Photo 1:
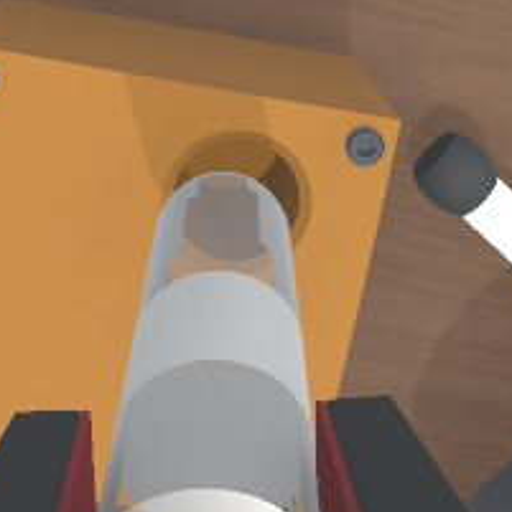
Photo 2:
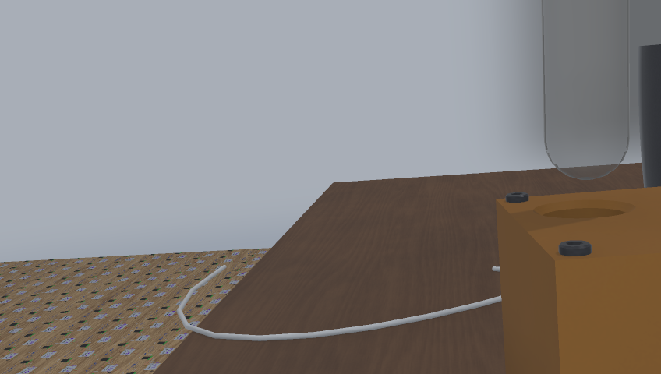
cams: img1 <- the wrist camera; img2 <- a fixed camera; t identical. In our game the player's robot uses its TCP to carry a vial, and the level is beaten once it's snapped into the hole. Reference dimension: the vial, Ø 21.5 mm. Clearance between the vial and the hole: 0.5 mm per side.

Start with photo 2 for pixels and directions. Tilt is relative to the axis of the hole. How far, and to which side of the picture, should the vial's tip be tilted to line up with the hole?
2° to the right
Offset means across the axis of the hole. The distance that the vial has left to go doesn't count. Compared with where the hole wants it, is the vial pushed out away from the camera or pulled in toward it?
Pulled in
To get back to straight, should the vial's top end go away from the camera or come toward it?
Away
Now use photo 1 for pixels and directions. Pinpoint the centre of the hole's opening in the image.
(236, 203)
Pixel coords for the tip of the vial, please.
(222, 218)
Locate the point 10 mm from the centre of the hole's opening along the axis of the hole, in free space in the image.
(239, 220)
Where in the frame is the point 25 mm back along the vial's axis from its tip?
(221, 268)
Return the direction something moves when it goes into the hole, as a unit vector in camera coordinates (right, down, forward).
[0.07, -0.11, 0.99]
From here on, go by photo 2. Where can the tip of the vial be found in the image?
(586, 178)
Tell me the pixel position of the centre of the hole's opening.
(583, 208)
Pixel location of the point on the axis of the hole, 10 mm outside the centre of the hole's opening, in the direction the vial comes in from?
(581, 171)
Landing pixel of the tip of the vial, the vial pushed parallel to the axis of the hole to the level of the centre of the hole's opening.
(587, 210)
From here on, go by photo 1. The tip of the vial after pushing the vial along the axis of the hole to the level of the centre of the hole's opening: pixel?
(221, 204)
